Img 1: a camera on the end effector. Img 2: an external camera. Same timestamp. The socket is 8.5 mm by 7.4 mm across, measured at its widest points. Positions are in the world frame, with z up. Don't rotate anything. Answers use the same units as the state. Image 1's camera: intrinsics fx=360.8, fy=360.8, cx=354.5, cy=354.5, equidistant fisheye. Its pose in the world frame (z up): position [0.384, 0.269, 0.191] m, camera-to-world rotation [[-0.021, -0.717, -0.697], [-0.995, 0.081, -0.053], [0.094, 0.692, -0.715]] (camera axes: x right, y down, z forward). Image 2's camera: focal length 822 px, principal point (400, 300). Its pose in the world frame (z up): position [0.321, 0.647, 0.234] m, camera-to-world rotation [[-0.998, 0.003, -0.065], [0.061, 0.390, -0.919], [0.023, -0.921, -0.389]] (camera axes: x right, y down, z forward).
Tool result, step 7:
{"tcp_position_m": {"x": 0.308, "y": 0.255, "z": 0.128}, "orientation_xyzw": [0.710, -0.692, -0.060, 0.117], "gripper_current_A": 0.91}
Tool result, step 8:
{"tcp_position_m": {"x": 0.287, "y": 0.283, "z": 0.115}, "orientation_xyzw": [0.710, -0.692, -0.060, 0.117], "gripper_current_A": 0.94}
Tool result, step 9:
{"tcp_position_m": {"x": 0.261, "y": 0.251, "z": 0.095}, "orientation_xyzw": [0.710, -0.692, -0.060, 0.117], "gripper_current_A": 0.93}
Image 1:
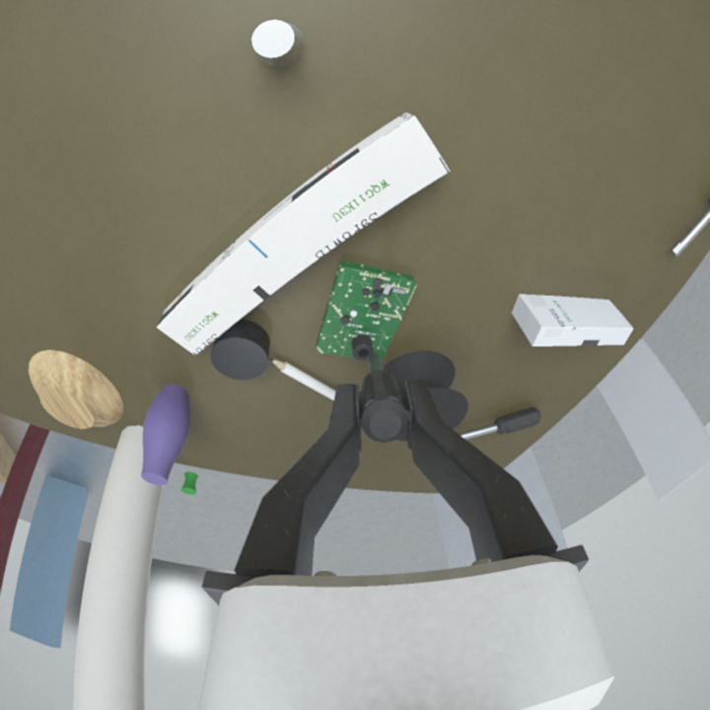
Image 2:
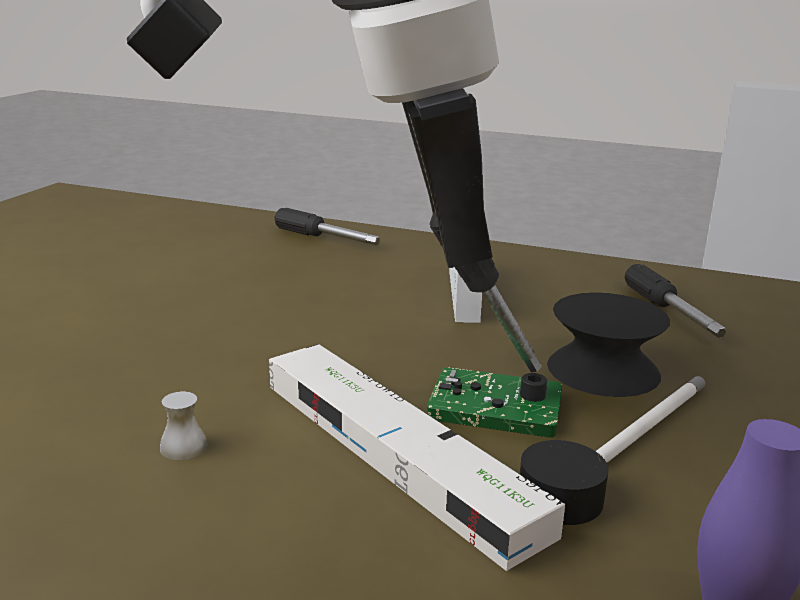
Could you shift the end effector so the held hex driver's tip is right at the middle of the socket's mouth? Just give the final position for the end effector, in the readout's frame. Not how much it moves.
{"x": 0.263, "y": 0.258, "z": 0.092}
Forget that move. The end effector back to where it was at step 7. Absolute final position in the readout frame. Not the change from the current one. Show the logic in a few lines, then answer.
Now at {"x": 0.261, "y": 0.251, "z": 0.095}
Move by {"x": 0.047, "y": 0.004, "z": 0.033}
x: 0.261 + 0.047 = 0.308
y: 0.251 + 0.004 = 0.255
z: 0.095 + 0.033 = 0.128
Final answer: {"x": 0.308, "y": 0.255, "z": 0.128}
